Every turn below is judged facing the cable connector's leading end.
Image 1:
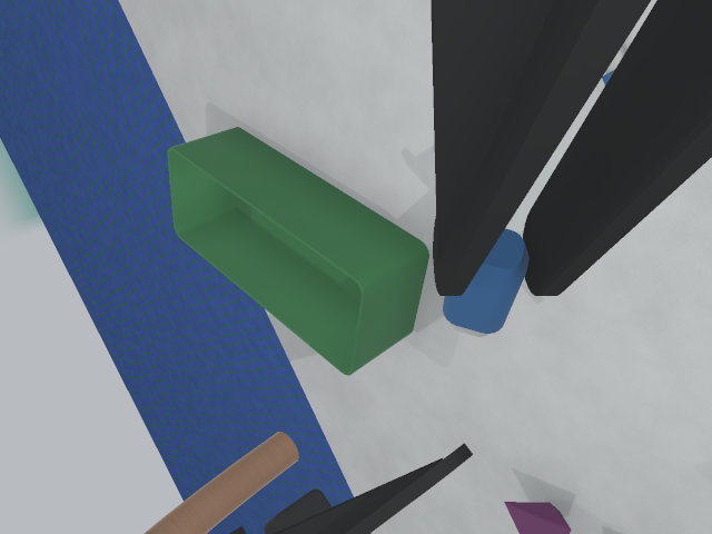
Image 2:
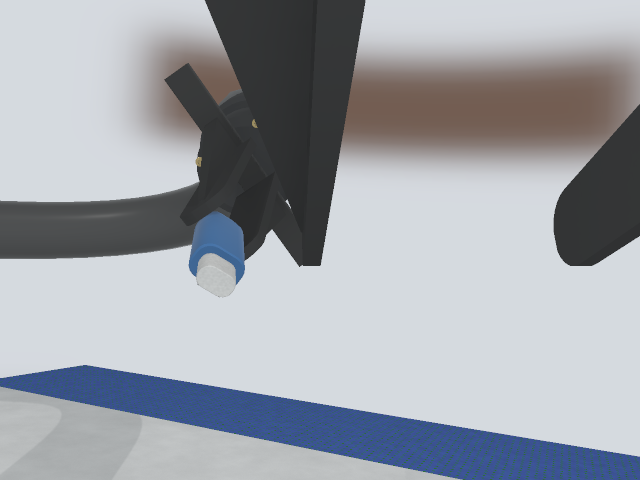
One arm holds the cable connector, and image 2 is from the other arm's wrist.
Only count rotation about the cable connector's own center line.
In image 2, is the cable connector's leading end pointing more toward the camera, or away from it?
toward
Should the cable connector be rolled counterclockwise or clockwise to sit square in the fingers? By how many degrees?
20° clockwise
